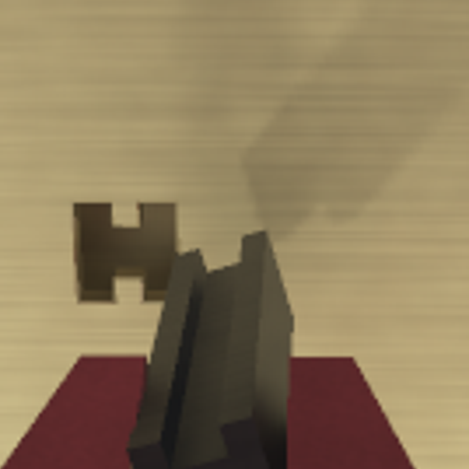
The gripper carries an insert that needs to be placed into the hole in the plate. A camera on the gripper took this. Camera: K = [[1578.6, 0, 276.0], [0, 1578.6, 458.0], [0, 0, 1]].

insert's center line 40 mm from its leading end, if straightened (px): (214, 444)
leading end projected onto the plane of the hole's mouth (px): (238, 256)
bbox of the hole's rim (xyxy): [73, 203, 178, 302]
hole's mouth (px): (126, 253)
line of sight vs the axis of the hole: 18°
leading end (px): (235, 286)
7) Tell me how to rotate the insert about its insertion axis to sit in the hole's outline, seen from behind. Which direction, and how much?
Clockwise, 16 degrees
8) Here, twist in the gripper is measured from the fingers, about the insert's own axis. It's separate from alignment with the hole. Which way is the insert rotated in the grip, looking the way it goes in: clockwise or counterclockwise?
counterclockwise
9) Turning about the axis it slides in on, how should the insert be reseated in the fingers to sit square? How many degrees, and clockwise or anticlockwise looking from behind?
16 degrees clockwise
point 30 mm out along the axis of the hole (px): (92, 350)
